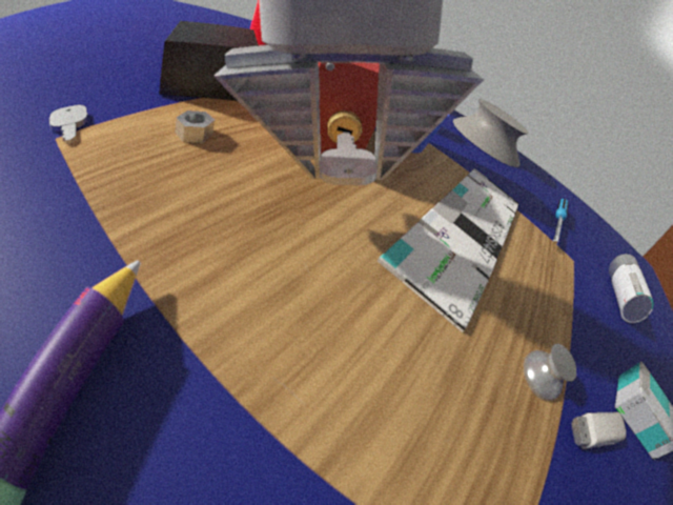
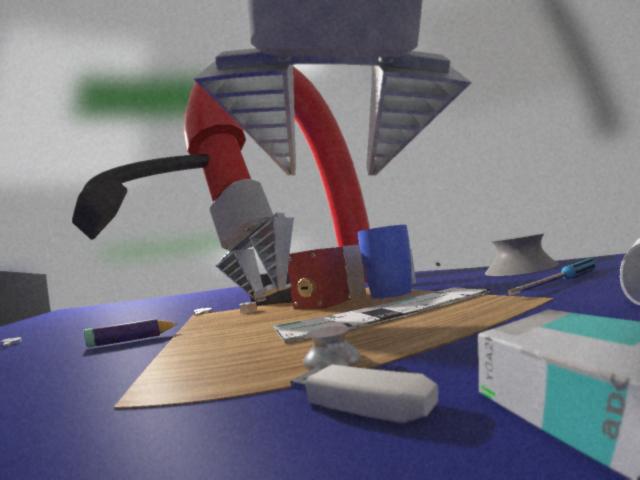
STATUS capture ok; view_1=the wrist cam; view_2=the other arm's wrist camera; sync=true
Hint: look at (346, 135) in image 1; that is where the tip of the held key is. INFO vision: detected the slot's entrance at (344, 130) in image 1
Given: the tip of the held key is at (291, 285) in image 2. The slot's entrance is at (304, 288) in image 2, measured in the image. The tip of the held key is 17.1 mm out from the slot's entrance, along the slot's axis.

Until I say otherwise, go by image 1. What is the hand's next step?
Turn the held key 19° clockwise, as seen from its rear end. Shift the held key 0.6 mm to the left and 5.4 mm away from the viewer. Then guide it straight in.
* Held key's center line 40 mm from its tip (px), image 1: (348, 178)
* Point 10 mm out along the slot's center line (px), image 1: (345, 138)
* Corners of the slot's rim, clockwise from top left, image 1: (338, 125), (353, 130), (351, 135), (336, 130)
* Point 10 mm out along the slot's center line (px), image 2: (298, 289)
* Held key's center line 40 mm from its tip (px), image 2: (260, 292)
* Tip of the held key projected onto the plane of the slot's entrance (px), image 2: (302, 282)
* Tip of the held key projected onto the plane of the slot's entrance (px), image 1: (345, 121)
